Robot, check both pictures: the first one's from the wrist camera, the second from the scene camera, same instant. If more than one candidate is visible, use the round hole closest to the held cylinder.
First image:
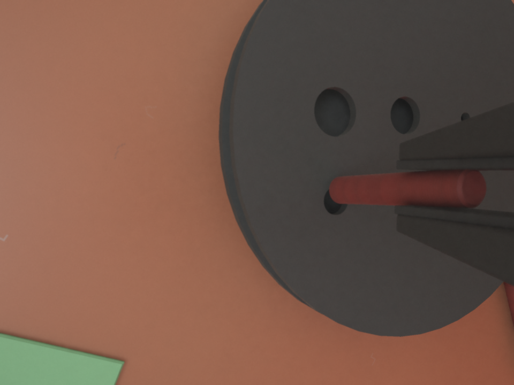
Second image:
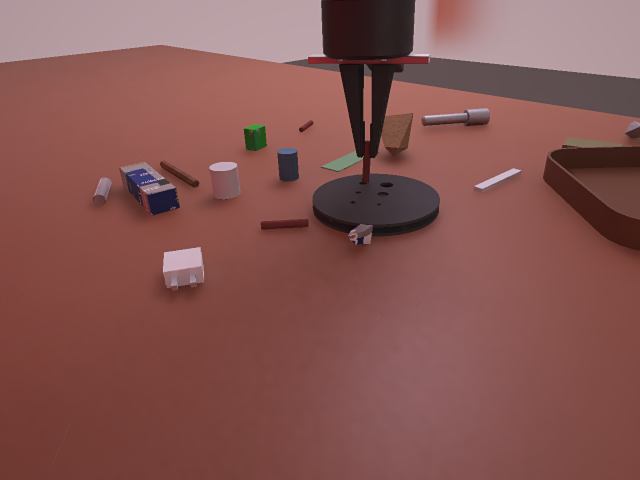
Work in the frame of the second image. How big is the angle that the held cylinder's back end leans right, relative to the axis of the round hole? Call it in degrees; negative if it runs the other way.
2
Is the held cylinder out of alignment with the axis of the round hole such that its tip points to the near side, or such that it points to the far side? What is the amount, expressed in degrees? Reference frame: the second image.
Far side, 1 deg
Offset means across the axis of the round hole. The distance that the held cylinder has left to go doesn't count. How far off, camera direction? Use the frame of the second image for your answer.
0.7 mm too close to the camera.
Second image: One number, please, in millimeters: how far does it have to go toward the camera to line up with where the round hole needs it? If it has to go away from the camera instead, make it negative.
-0.7 mm
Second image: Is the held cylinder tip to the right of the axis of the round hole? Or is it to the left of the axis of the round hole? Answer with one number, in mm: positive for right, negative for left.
2.6
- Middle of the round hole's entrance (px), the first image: (336, 200)
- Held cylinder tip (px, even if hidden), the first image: (339, 190)
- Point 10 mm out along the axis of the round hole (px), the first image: (360, 203)
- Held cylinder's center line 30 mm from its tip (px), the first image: (433, 188)
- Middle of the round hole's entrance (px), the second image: (362, 183)
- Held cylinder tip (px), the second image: (365, 182)
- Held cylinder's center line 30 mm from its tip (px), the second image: (367, 151)
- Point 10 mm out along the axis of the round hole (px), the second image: (362, 173)
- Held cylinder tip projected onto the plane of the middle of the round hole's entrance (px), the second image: (365, 183)
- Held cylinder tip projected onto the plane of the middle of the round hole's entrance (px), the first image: (336, 189)
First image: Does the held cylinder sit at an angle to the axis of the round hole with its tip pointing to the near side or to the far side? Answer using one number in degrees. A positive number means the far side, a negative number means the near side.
0
